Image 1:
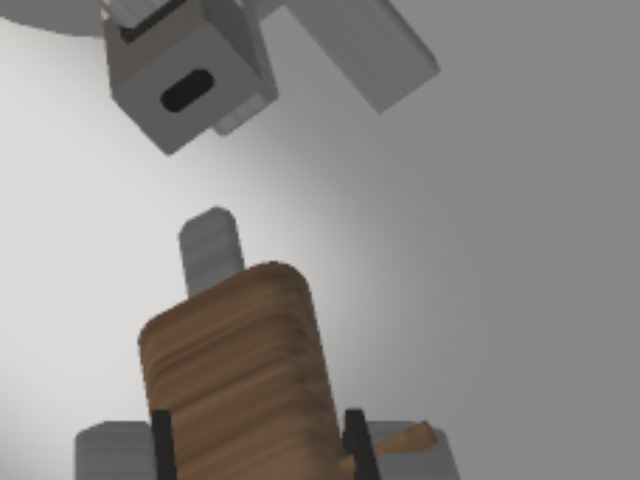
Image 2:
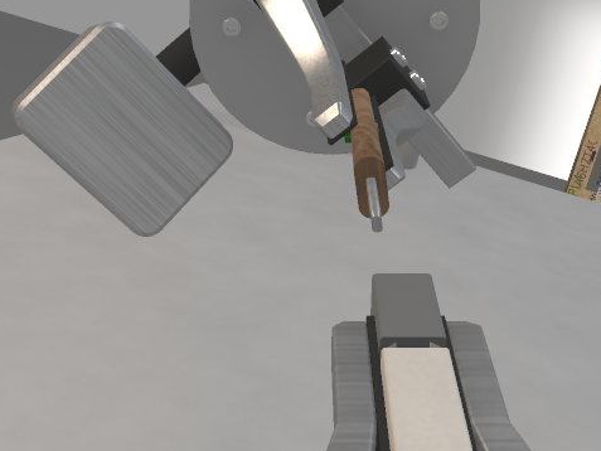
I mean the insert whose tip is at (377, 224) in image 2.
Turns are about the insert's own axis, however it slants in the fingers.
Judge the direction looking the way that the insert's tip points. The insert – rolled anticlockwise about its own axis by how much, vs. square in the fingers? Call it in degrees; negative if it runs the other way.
32
